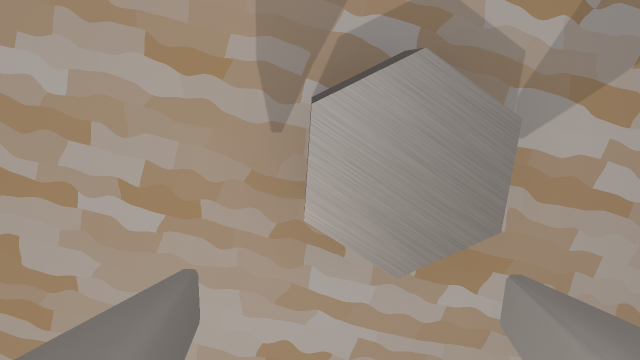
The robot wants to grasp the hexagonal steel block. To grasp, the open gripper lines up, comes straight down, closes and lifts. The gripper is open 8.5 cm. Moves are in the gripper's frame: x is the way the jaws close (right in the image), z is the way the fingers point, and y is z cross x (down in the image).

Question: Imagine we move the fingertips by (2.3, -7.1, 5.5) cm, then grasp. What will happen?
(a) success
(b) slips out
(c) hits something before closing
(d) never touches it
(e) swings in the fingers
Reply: b
